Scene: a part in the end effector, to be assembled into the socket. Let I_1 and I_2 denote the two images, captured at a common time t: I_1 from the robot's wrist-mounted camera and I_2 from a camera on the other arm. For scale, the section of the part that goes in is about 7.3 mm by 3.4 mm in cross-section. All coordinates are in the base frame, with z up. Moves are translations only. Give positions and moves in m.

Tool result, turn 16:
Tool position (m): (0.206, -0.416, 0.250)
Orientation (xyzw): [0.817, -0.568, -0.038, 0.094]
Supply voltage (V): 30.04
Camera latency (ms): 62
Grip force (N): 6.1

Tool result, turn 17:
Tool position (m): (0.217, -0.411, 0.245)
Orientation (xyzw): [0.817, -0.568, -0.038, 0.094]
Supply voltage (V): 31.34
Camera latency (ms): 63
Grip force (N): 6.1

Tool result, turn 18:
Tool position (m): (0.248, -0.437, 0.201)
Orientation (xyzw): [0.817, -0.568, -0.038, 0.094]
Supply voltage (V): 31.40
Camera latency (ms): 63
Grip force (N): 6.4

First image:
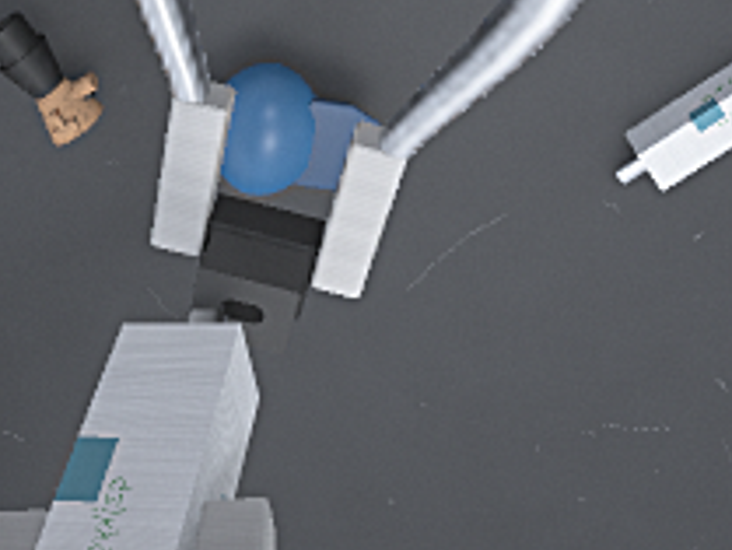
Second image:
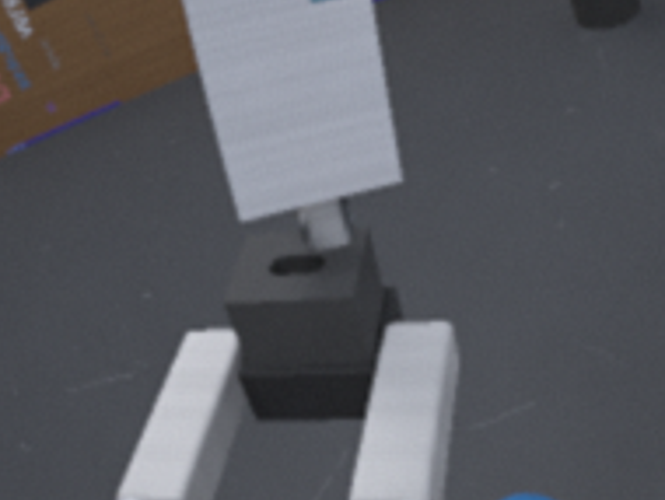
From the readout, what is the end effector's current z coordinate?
0.201 m
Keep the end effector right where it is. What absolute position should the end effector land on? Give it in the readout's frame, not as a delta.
(0.248, -0.437, 0.201)
